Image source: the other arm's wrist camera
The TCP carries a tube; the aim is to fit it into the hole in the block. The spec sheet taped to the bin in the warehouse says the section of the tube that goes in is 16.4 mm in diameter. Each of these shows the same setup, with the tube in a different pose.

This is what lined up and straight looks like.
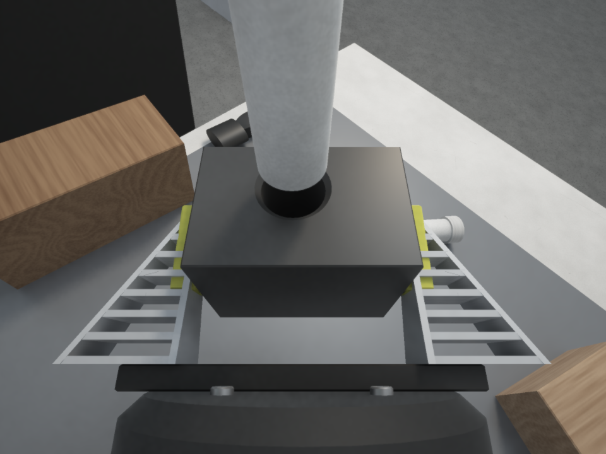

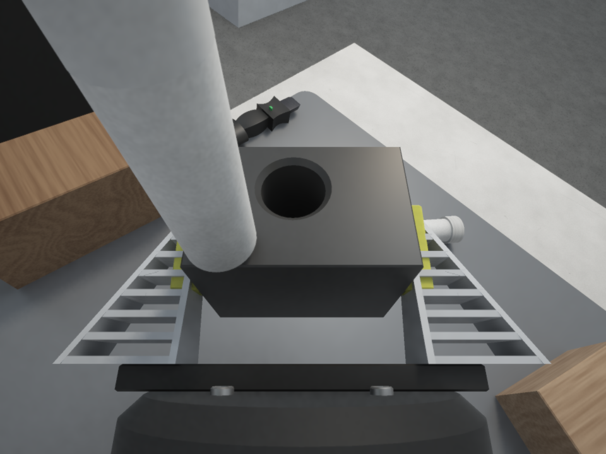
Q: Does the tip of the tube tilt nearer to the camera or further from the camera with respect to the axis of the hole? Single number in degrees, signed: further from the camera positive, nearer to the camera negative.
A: -1
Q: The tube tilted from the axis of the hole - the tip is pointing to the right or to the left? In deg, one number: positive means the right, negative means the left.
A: -1
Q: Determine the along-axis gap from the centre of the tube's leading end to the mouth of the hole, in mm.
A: 1

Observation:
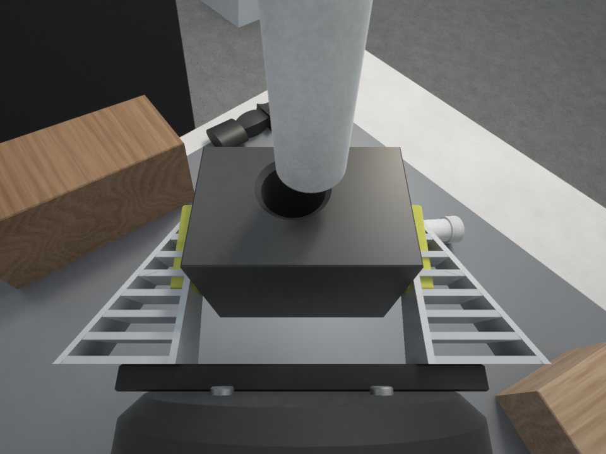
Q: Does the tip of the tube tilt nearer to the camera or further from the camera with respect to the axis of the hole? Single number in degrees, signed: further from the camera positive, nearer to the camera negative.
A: -1
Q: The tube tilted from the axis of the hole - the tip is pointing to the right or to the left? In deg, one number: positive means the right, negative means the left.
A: 0
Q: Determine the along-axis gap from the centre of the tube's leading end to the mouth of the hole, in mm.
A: 9

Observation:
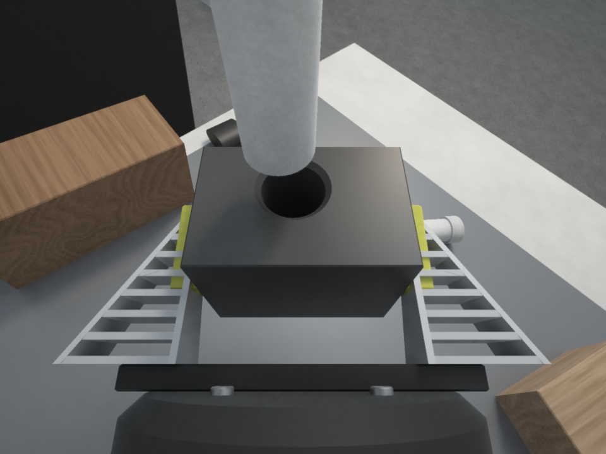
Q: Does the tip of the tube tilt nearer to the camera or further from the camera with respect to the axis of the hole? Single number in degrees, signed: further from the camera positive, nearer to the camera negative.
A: 0
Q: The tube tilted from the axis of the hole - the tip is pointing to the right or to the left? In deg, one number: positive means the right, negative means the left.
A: 0
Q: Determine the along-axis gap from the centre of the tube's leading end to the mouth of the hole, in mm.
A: 12

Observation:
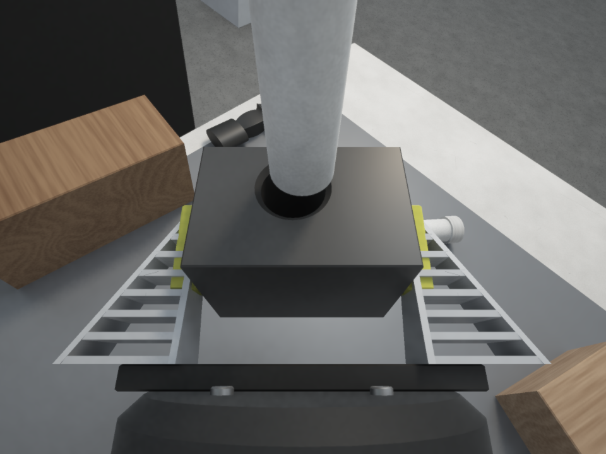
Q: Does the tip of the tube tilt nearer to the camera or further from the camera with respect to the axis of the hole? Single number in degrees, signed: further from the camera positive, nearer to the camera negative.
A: 0
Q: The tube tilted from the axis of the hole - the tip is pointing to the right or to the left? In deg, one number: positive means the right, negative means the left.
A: 0
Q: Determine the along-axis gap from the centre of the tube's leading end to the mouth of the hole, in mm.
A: 2

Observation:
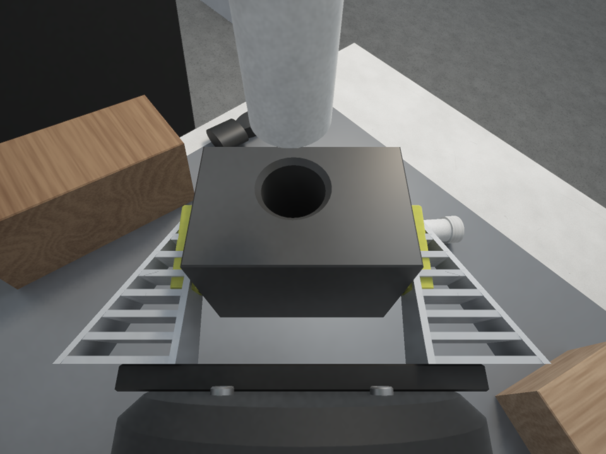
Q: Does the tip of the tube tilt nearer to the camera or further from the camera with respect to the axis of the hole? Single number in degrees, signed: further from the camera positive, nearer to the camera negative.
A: 0
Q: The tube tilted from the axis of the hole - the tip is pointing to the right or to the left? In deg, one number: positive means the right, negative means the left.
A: 0
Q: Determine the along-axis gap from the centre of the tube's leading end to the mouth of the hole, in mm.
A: 22

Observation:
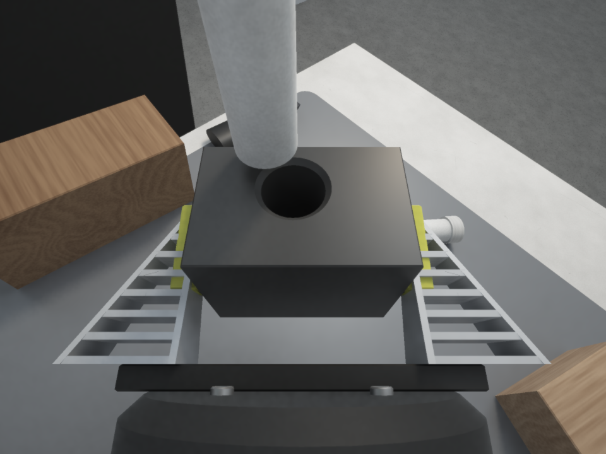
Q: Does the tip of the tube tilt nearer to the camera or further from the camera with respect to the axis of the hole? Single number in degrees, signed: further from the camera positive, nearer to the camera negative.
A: 0
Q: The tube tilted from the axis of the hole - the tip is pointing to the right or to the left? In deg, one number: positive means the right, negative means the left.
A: 0
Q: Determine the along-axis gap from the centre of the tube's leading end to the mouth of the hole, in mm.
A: 4
